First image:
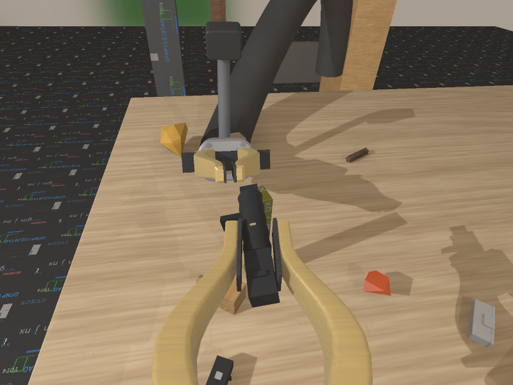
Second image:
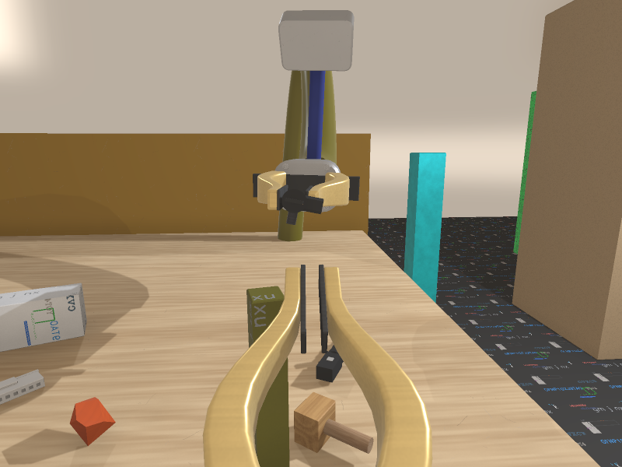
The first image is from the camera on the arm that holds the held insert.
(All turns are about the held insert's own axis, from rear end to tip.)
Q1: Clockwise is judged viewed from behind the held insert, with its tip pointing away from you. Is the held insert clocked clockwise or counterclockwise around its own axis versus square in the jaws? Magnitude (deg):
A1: 9° counterclockwise
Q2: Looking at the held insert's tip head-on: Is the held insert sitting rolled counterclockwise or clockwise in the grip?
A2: Clockwise
